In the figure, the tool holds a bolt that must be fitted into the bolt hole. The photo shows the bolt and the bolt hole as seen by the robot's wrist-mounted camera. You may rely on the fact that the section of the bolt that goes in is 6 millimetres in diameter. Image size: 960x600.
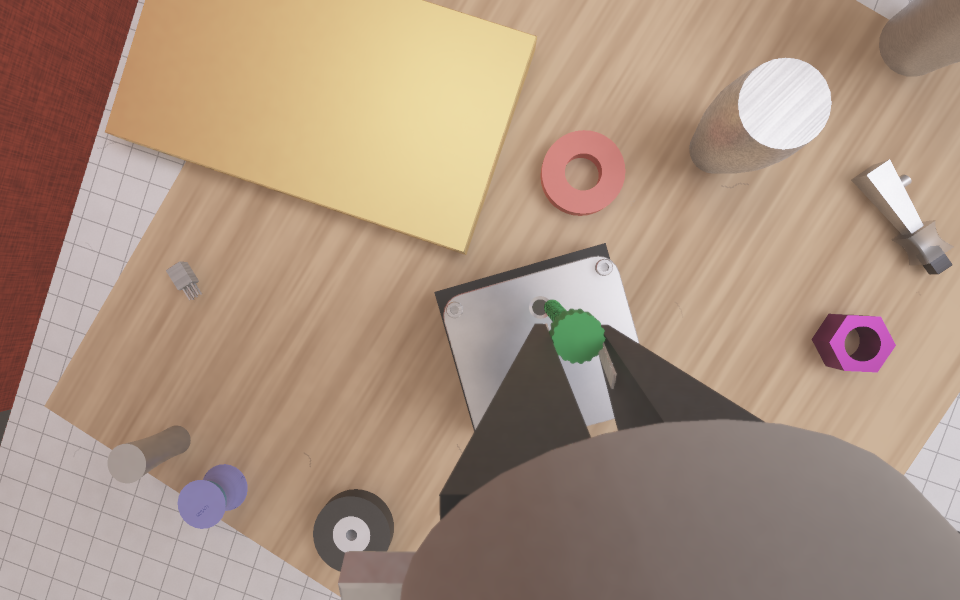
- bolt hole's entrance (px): (540, 307)
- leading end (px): (551, 307)
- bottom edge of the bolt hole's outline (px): (540, 315)
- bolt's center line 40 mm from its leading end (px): (574, 334)
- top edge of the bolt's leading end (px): (552, 299)
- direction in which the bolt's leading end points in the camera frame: [-0.01, -0.17, 0.99]
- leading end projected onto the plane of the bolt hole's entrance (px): (546, 305)
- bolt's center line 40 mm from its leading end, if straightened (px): (566, 313)
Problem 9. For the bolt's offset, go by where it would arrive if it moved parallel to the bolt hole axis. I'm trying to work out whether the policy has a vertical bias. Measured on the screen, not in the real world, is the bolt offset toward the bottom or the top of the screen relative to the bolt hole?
Top
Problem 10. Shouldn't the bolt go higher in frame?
No
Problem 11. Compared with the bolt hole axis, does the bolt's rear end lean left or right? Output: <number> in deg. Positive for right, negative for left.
3
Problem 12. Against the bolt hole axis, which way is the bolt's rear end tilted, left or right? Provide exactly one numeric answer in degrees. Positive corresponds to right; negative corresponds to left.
3
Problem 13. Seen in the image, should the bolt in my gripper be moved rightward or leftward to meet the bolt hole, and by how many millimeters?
Leftward, 3 mm
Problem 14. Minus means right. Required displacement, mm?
3 mm
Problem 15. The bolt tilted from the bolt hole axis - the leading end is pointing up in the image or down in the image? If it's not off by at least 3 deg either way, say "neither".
up
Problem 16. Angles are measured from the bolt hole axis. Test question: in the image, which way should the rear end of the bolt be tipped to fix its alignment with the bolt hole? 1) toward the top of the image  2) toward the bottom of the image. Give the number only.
1
